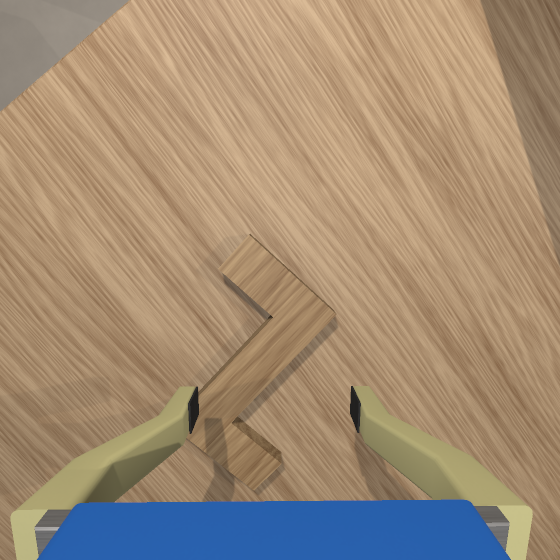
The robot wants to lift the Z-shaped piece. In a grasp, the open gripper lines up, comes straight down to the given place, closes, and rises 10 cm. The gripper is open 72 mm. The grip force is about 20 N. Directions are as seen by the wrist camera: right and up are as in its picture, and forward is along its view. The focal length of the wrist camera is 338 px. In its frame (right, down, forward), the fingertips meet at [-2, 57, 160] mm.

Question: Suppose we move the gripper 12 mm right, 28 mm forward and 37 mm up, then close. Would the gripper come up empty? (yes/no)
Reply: no
